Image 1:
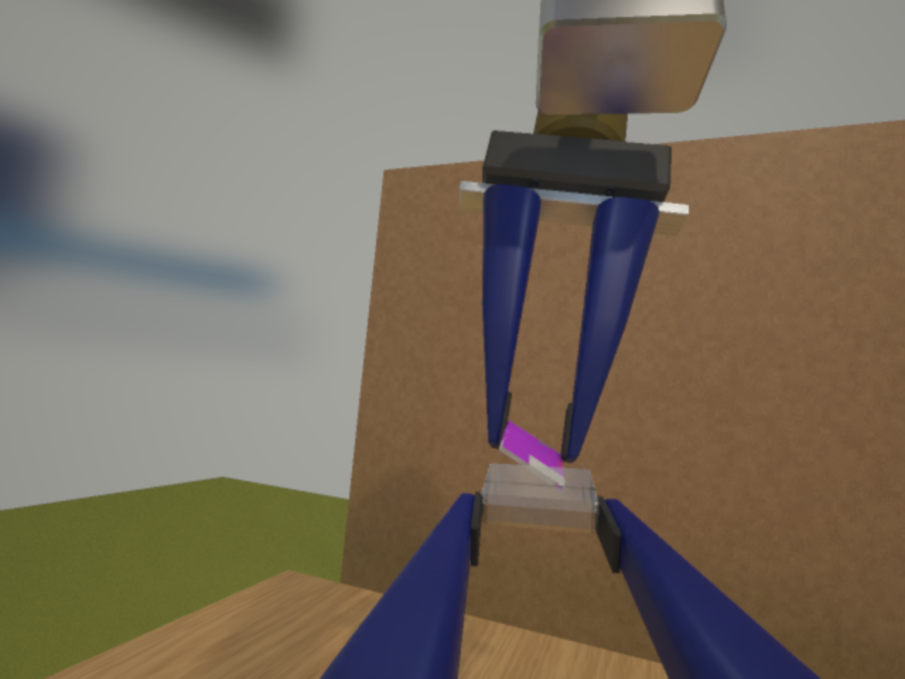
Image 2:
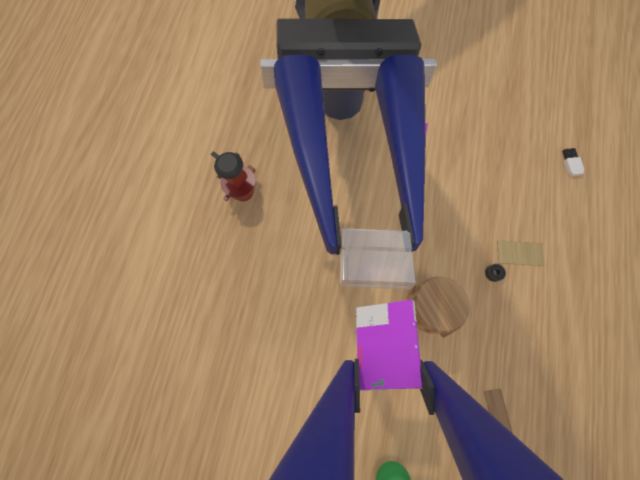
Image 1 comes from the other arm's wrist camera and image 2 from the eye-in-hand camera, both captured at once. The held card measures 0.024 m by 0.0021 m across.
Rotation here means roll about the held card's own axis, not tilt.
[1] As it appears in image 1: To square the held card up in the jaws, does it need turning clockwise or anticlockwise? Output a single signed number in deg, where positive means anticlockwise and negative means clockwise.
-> +23.8
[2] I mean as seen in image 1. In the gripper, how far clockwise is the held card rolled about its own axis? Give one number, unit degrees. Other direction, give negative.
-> +23.8
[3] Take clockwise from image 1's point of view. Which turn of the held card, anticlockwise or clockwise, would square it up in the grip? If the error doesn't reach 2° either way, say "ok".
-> Anticlockwise
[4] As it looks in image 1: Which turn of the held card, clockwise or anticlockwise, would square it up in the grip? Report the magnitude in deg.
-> Anticlockwise, 23.8°
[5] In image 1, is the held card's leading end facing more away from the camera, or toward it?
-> Toward
